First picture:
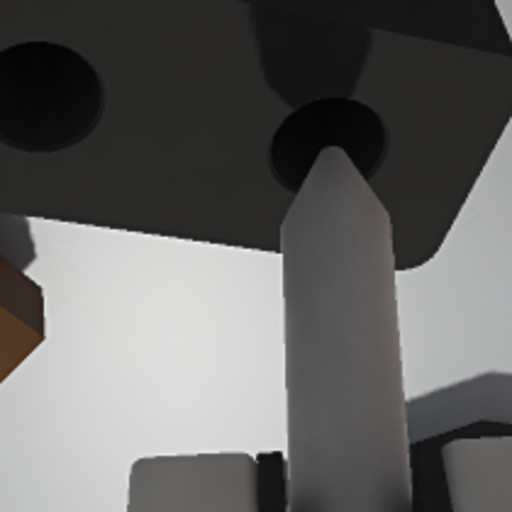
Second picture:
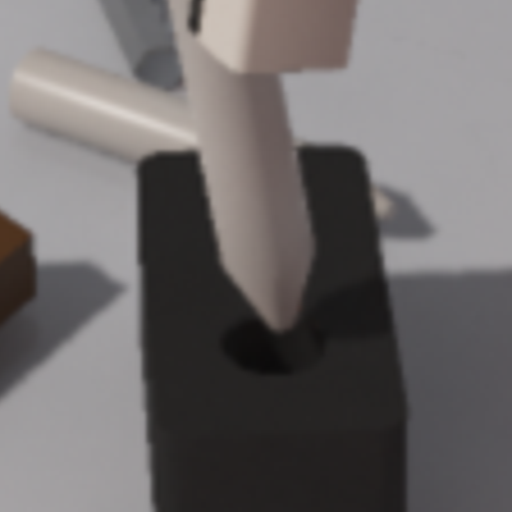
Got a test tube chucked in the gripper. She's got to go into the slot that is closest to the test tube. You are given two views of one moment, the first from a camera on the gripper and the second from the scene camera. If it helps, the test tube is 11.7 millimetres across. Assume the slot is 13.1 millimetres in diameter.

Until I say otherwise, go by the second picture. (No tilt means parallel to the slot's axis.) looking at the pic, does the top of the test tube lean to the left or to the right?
left
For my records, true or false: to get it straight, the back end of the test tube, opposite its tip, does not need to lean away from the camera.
True
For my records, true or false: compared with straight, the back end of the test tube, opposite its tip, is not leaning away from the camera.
False
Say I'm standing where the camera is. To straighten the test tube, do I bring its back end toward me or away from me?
Toward
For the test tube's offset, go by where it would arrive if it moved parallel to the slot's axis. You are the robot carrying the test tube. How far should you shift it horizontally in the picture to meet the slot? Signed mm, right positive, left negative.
-1 mm
